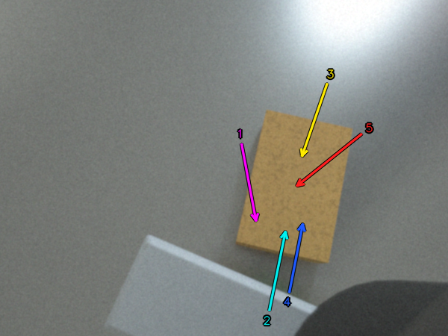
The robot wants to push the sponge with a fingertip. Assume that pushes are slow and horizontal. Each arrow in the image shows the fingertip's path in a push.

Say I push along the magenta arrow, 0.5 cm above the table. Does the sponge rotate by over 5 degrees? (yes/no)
yes
